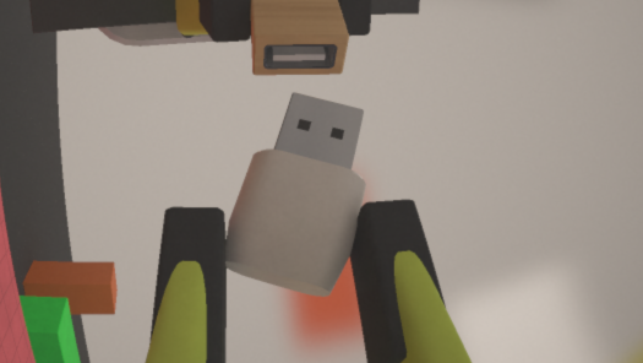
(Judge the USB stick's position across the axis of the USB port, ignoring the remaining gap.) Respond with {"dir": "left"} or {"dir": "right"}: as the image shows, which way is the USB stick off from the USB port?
{"dir": "right"}

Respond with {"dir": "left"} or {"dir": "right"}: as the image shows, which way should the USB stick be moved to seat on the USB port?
{"dir": "left"}

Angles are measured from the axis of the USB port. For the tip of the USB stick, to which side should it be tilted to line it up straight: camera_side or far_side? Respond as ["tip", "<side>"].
["tip", "far_side"]

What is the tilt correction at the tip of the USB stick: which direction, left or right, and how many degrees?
Left, 21°

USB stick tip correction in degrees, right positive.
-21

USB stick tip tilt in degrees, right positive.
21

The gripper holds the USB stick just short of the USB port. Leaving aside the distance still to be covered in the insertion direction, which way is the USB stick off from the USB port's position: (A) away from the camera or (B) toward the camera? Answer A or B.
A

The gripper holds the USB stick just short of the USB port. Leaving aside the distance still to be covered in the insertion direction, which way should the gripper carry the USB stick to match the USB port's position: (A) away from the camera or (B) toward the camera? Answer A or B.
B
